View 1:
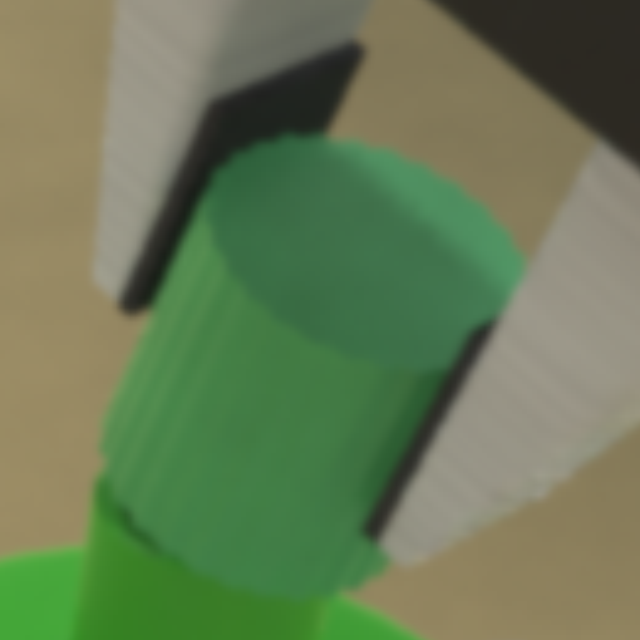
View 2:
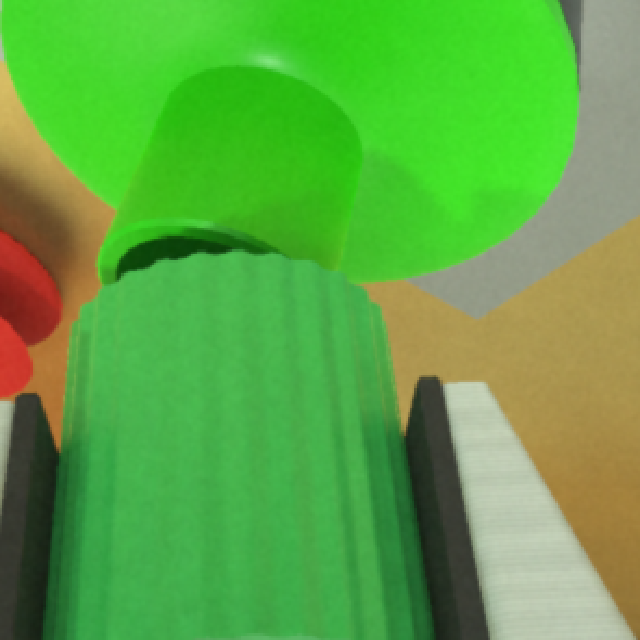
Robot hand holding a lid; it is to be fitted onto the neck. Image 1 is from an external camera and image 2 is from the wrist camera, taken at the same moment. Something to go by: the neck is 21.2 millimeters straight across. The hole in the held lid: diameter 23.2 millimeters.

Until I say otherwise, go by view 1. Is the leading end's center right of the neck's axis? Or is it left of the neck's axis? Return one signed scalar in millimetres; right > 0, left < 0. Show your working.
Leading end at (252, 478), neck at (218, 502)
Gap along the axis ≈ 4.0 mm
Pushed straight on, it lands at (245, 517)
Its miss has a component of 29.7 px right
Scale that way ≈ 12.02 px/mm
Offset = 29.7 / 12.02 = 2.5 mm
Final answer: 2.5
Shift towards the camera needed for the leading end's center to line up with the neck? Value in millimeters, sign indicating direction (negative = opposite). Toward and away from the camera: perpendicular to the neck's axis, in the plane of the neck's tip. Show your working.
View 1: leading end at (252, 478), neck at (218, 502)
View 2: leading end at (228, 343), neck at (208, 300)
Let g be the gap along the axis, d the offset away from view 1's camera, and s the offset to the right in view 1
s ≈ 2.5 mm
In view 1 it looks 2.5 mm out along the axis: 0.85 g + 0.53 d = 2.5
In view 2 it looks 2.9 mm out along the axis: 0.84 g - 0.36 d - 0.4 s = 2.9
Solving: g = 3.9 mm, d = -1.6 mm
Final answer: -1.6
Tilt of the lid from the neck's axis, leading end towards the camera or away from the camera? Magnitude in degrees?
11 degrees away
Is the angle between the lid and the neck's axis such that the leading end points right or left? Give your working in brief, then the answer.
Leading end at (252, 478)
20 mm back along its center line: (337, 311)
If it were straight, that would be at (289, 272)
The difference has a component of 54.2 px right
At about 12.7 px/mm, that's 54.2 / 12.7 = 4.3 mm
Its rear end leans asin(4.3 / 20) = 12° that way, so its leading end points left
Final answer: Left
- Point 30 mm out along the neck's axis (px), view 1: (271, 194)
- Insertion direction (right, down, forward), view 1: [-0.02, 0.85, 0.53]
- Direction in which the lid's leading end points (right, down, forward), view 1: [-0.17, 0.69, 0.70]
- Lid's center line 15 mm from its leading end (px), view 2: (234, 519)
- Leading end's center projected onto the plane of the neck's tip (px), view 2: (240, 305)
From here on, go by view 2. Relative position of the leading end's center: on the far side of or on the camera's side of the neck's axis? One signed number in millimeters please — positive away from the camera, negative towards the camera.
-0.7
